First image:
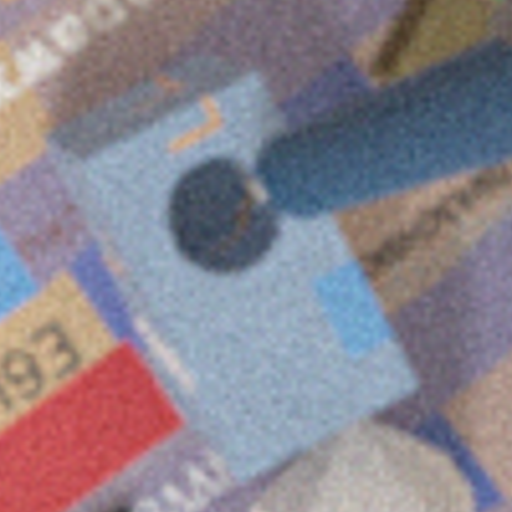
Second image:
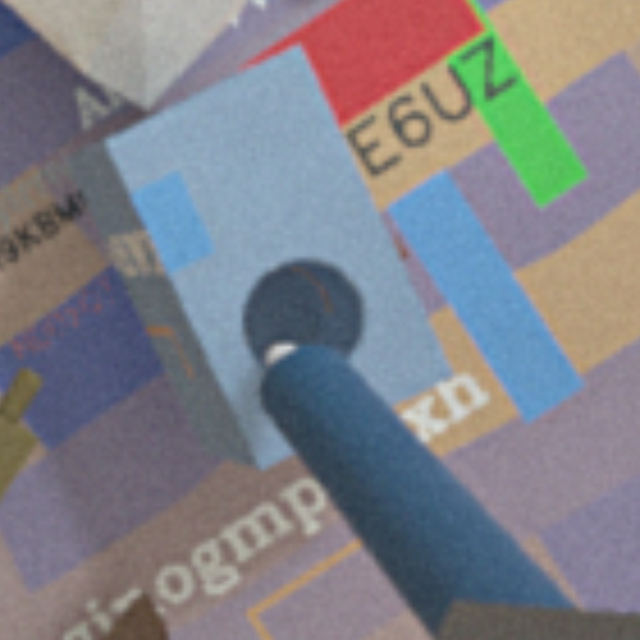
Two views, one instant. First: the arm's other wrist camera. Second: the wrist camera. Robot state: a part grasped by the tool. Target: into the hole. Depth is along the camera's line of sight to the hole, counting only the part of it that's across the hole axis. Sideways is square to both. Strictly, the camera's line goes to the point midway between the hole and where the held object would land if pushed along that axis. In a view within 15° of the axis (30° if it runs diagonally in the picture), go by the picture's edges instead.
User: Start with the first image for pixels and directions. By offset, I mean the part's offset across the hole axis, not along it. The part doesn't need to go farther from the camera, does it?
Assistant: No, it doesn't.
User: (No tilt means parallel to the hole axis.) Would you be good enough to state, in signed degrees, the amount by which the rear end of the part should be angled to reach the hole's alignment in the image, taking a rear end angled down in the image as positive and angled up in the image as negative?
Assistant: +18°
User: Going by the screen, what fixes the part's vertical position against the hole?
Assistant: Bring it lower
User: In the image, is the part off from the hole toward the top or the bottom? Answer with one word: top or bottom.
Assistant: top
